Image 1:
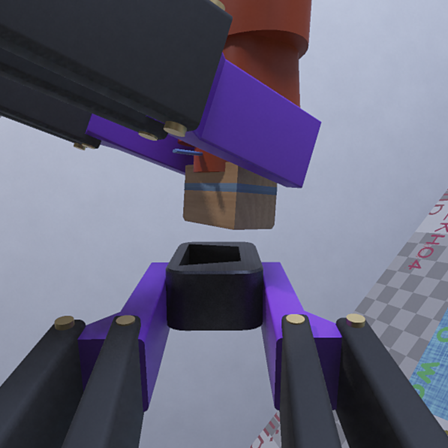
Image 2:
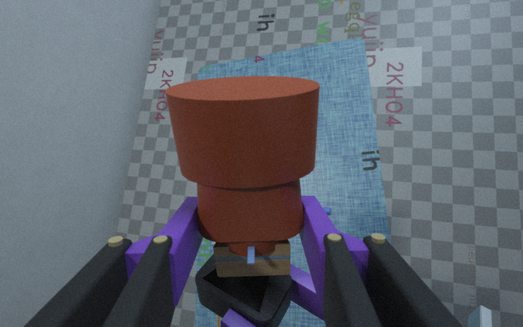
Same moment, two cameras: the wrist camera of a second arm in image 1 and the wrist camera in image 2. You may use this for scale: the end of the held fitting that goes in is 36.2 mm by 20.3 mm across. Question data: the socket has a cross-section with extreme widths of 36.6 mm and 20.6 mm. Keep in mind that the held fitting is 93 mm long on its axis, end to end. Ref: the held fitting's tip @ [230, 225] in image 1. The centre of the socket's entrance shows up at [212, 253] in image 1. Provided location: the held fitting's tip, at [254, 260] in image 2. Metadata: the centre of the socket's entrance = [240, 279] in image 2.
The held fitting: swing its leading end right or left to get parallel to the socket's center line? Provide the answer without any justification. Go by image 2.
Left
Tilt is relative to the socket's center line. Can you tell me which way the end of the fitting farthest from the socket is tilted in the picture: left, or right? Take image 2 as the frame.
Left
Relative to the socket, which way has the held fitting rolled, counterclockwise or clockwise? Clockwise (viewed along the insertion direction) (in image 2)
Counterclockwise
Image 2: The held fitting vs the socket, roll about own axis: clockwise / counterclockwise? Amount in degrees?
32 degrees counterclockwise
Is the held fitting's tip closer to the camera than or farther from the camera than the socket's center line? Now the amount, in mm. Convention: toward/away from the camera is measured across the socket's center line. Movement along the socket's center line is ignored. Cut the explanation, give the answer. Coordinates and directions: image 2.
2.9 mm farther
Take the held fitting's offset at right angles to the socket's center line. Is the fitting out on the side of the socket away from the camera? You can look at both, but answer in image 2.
Yes
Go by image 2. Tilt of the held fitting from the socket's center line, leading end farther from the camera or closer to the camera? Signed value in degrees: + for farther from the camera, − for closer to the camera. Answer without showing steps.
-6
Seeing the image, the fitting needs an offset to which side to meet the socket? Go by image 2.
The left
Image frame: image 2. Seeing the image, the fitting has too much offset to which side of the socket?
The right
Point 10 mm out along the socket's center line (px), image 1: [211, 226]
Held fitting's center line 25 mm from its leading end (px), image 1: [234, 154]
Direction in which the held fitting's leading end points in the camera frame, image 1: [-0.06, 1.00, 0.06]
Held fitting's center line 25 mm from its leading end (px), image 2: [251, 224]
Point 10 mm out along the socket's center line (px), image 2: [239, 267]
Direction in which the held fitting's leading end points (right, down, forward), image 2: [0.03, 0.88, 0.48]
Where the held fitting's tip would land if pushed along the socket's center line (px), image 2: [254, 273]
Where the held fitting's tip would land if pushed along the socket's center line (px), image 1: [230, 256]
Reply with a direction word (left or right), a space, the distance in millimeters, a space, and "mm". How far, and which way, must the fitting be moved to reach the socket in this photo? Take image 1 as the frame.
left 6.7 mm
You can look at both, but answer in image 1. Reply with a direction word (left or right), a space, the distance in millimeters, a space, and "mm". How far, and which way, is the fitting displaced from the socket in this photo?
right 6.7 mm
